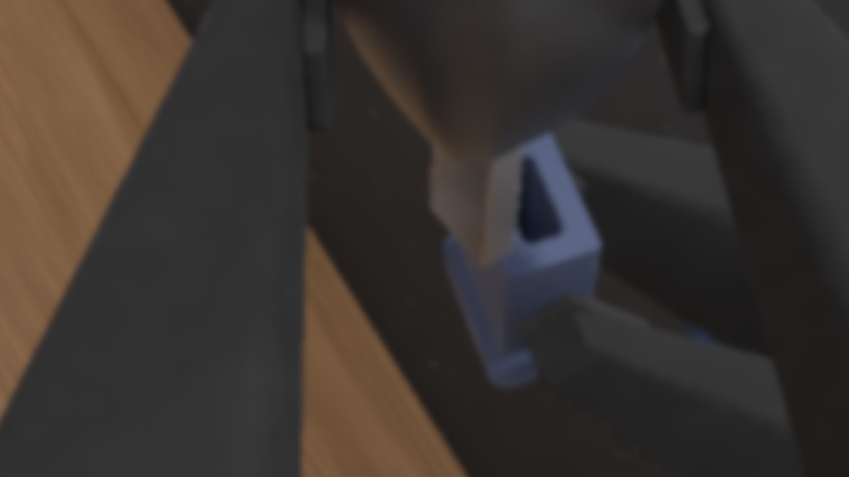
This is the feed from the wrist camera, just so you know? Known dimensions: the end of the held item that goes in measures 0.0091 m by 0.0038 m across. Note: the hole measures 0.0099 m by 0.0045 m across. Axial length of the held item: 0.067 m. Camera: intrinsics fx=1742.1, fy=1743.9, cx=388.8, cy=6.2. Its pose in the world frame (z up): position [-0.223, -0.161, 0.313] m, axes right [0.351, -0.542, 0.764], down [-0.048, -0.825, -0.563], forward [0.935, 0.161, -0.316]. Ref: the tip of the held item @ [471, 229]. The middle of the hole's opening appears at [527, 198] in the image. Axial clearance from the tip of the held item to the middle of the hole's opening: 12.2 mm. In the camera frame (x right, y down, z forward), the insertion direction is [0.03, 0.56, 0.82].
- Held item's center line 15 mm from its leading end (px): [478, 123]
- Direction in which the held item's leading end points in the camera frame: [-0.01, 0.72, 0.70]
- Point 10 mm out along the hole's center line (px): [531, 150]
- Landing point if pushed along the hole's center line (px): [470, 284]
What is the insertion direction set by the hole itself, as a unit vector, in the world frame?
[0.75, -0.35, -0.56]
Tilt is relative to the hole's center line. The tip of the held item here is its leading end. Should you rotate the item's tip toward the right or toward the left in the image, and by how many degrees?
Toward the right, 2°
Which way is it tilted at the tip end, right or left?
left
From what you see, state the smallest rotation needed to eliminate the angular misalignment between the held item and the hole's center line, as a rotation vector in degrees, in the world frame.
[2, -8, 8]
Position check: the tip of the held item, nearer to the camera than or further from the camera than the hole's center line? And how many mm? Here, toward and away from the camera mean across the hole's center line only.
Nearer, 10.2 mm
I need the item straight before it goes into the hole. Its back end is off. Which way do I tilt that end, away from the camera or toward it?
Toward the camera.
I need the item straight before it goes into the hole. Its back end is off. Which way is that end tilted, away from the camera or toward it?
Away from the camera.
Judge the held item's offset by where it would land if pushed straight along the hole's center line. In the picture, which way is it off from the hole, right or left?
left
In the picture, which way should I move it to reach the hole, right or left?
right
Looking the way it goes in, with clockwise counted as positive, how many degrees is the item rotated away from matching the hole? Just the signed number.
-14
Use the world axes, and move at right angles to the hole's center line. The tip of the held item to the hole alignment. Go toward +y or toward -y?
+y
